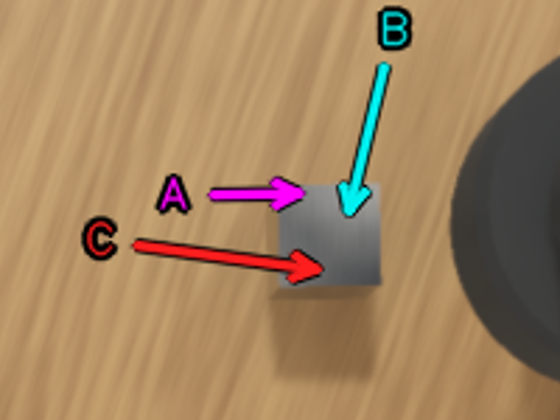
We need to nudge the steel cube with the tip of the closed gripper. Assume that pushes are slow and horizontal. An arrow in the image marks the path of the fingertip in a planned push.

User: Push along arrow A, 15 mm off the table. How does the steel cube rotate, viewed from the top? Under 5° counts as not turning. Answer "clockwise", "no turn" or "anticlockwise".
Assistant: clockwise
